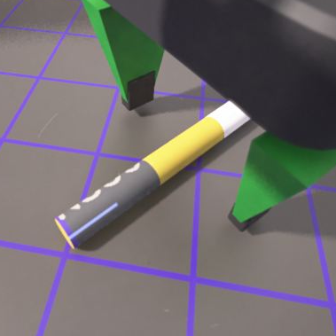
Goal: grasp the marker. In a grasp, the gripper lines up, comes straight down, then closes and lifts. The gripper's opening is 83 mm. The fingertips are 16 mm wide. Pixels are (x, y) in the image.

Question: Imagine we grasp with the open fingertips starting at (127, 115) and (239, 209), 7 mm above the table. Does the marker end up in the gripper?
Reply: Yes.
